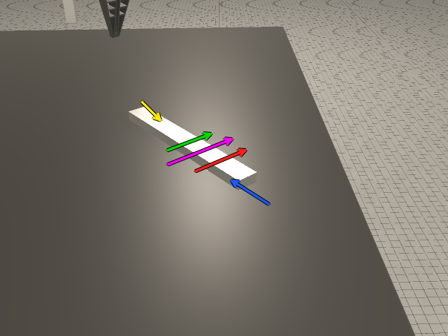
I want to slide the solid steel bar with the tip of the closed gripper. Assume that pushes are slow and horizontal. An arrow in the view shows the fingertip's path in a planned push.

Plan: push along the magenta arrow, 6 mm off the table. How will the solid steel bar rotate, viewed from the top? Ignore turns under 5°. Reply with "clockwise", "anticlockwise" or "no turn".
anticlockwise

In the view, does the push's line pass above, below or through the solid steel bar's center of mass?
Below it

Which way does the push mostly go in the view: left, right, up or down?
right

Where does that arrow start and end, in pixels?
From (168, 164) to (231, 139)
